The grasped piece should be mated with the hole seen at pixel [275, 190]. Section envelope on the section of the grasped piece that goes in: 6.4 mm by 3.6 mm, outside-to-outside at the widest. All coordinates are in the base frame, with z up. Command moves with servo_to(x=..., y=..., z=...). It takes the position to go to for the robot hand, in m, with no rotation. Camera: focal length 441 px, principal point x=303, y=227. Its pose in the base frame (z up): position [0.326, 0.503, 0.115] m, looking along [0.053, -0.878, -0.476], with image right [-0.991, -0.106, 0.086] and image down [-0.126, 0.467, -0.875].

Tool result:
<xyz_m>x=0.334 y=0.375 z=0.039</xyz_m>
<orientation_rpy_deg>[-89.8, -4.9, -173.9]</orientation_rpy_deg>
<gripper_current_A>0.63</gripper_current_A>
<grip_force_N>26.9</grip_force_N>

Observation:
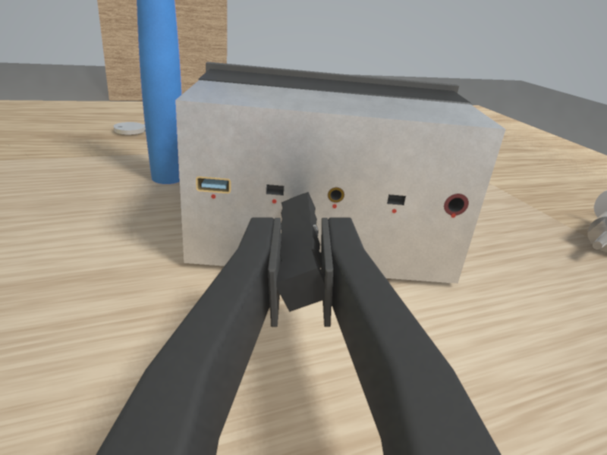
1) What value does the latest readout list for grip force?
26.9 N

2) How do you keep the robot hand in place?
servo_to(x=0.334, y=0.375, z=0.039)

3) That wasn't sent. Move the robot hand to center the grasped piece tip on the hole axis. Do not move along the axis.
servo_to(x=0.344, y=0.376, z=0.041)
